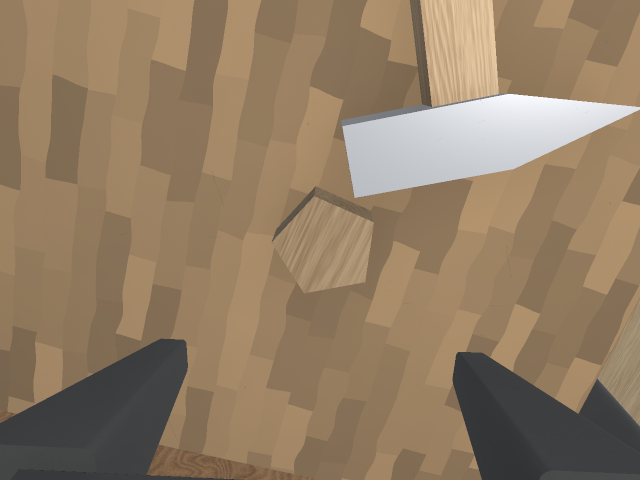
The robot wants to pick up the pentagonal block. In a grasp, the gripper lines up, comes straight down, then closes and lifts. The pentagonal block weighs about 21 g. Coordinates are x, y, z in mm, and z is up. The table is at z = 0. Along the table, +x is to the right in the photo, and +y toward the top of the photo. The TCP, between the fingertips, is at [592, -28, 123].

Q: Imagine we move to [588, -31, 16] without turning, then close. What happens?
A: It's held firmly, and lifts cleanly.

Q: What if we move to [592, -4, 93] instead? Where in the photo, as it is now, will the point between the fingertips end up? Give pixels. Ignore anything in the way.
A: [322, 242]

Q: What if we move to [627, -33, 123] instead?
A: [446, 379]

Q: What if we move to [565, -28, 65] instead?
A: [253, 275]

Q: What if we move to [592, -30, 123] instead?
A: [320, 367]

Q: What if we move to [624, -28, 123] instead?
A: [436, 362]

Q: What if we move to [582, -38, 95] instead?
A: [291, 338]

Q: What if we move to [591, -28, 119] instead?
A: [318, 351]
